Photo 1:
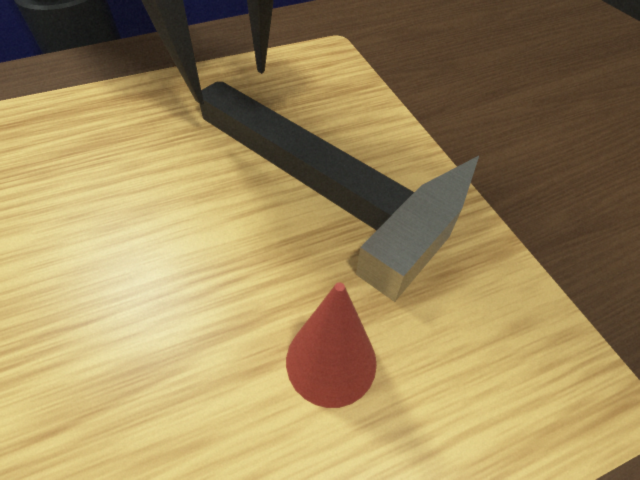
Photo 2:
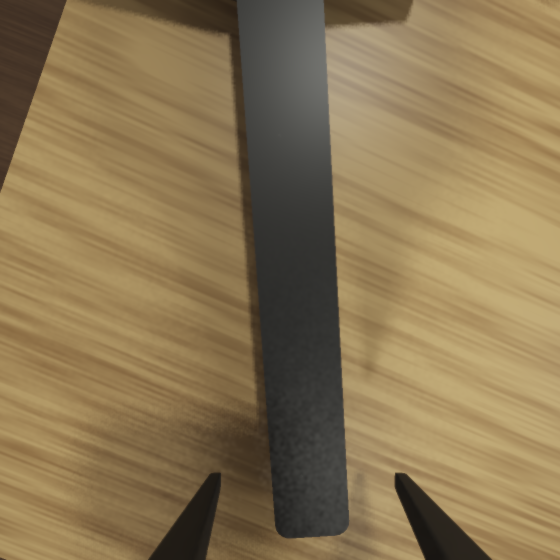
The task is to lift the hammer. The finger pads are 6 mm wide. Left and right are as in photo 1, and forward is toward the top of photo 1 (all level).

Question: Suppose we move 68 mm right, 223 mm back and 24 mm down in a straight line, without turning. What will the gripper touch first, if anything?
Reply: The plastic cone
